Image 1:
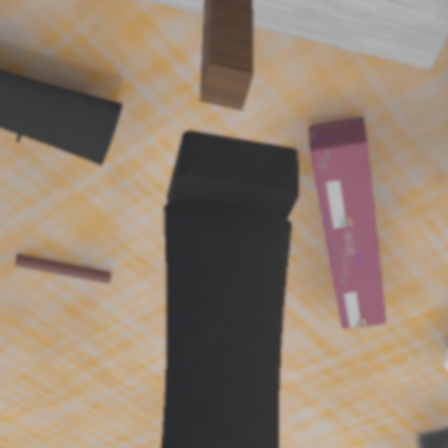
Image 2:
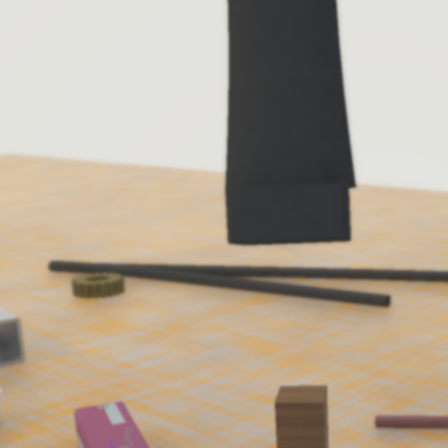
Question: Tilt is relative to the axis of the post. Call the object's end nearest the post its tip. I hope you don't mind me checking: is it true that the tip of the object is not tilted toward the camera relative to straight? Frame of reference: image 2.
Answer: No
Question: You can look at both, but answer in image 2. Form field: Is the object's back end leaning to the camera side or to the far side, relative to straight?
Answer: The back end leans 12° to the far side.
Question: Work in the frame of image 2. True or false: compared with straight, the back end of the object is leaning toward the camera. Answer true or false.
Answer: false
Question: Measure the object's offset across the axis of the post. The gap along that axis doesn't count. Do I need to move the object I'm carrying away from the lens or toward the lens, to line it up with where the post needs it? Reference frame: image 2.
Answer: I need to move it away from the lens.
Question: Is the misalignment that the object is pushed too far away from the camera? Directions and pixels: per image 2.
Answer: No
